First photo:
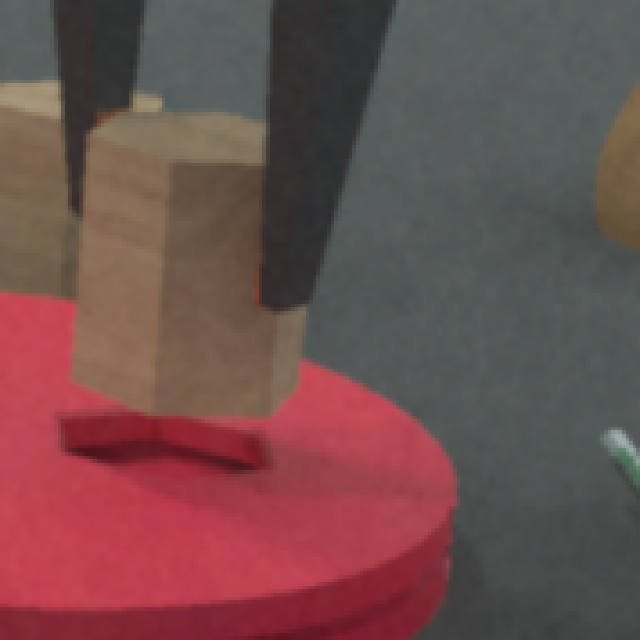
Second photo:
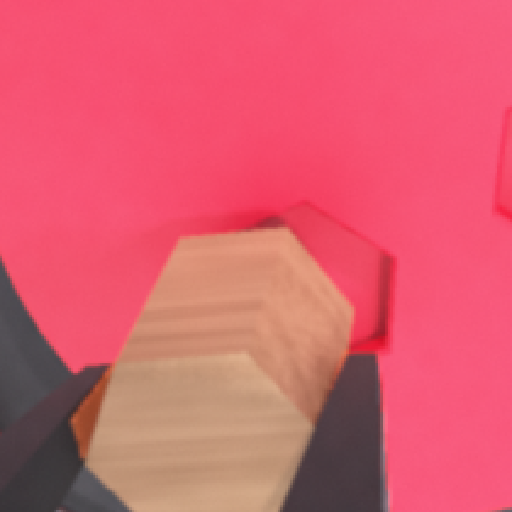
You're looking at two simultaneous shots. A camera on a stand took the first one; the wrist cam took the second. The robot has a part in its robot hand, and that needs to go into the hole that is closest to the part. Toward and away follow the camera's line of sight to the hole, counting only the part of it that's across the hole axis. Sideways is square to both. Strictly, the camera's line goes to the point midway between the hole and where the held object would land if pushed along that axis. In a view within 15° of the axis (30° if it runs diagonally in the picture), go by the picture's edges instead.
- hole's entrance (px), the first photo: [163, 440]
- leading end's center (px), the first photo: [184, 384]
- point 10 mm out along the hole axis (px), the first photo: [167, 381]
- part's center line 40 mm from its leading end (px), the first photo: [203, 143]
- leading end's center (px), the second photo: [249, 317]
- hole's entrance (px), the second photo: [301, 300]
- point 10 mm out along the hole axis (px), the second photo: [295, 325]
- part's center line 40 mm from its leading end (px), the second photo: [206, 452]
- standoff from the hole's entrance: 12.2 mm
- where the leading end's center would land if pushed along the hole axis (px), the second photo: [259, 286]
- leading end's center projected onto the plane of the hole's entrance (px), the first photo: [179, 457]
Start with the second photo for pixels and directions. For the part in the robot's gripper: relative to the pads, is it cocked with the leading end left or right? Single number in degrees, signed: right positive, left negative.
-5
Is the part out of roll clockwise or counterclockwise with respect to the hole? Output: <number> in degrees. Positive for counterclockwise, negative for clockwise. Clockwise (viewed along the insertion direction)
-20
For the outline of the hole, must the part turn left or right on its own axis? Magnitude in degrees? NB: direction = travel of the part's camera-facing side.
left, 20°
